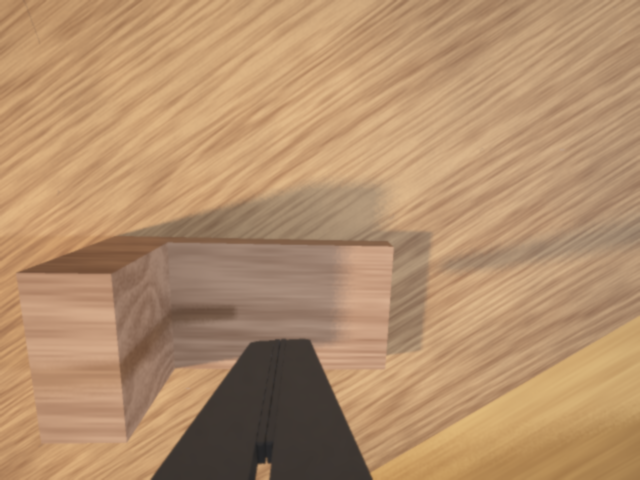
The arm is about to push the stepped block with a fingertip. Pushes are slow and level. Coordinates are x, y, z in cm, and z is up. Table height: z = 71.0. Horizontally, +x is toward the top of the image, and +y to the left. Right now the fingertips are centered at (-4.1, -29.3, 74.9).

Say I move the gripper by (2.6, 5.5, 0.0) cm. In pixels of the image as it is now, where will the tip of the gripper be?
(80, 263)

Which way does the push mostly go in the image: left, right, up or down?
left

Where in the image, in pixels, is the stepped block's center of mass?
(195, 314)

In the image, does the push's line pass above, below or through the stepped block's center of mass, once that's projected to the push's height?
Above it

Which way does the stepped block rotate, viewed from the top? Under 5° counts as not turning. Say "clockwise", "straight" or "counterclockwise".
counterclockwise

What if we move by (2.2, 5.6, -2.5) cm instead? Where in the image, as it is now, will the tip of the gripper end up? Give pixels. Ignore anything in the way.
(124, 255)

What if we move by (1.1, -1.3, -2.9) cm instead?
(320, 279)

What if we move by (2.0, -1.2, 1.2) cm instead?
(323, 294)

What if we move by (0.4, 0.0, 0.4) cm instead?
(279, 341)

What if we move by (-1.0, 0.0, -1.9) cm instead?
(285, 345)
